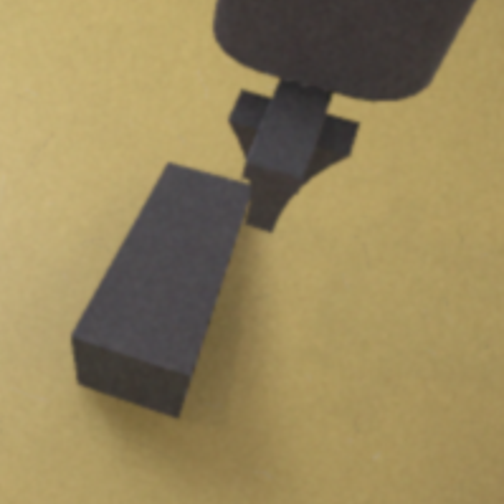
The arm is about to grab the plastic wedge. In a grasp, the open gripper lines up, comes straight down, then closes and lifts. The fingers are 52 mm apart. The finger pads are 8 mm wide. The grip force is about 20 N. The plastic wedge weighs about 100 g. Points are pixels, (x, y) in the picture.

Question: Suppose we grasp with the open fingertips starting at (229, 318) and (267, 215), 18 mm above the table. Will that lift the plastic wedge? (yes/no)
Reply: no
